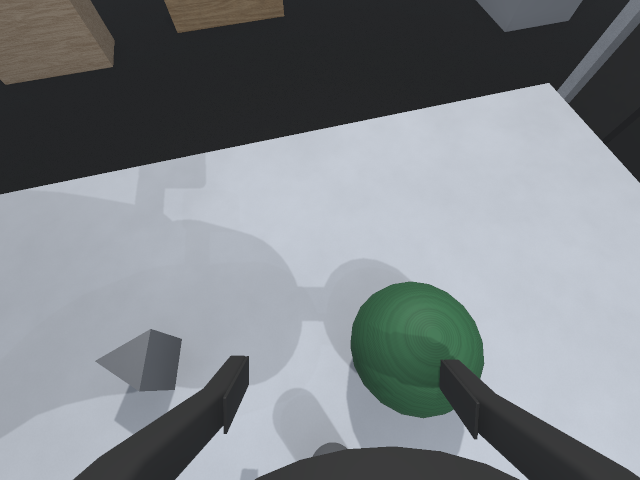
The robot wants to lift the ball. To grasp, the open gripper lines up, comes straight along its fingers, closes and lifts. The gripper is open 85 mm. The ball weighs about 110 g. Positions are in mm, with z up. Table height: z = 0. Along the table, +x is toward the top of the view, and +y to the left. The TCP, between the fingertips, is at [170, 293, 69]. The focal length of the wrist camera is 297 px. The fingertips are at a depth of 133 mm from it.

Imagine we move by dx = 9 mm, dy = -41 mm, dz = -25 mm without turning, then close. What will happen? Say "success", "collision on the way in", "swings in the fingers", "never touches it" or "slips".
success

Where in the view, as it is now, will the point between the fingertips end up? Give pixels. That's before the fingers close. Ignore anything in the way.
[417, 354]
